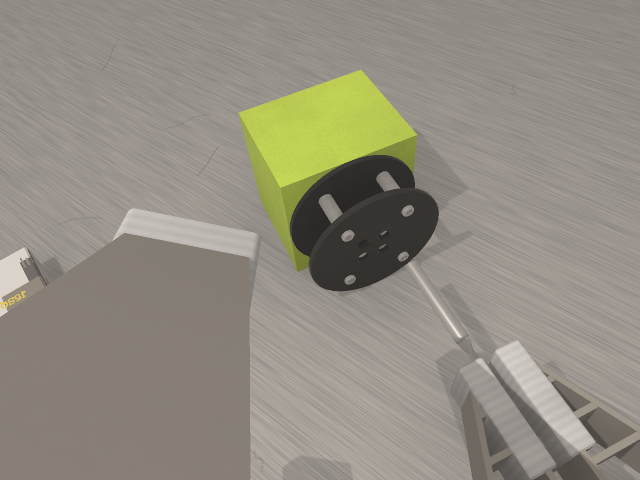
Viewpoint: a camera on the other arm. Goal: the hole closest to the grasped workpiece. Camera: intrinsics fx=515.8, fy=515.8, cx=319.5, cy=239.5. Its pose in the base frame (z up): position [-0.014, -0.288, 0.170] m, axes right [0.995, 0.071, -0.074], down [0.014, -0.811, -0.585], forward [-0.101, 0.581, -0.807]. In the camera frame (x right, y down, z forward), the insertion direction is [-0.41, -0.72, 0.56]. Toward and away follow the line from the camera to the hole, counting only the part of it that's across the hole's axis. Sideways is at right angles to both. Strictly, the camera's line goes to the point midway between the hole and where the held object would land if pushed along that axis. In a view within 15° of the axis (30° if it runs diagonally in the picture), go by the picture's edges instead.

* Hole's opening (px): (384, 235)
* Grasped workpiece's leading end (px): (410, 264)
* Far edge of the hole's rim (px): (386, 238)
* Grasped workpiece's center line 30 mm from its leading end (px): (462, 339)
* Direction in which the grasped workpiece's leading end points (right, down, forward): [-0.41, -0.72, 0.56]
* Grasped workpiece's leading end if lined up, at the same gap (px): (405, 266)
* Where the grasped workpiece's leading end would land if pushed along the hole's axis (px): (389, 232)
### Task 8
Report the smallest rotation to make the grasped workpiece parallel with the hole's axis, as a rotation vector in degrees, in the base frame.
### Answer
[0, 0, 0]
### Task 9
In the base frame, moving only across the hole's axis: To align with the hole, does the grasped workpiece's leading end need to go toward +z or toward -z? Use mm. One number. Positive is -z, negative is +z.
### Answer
0
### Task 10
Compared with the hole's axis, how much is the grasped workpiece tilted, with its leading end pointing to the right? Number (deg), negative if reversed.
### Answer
0
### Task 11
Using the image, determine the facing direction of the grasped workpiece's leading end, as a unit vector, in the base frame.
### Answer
[-0.48, 0.88, 0.00]
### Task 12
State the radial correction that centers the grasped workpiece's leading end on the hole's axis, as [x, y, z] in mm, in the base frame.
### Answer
[-1.6, -0.9, -0.3]
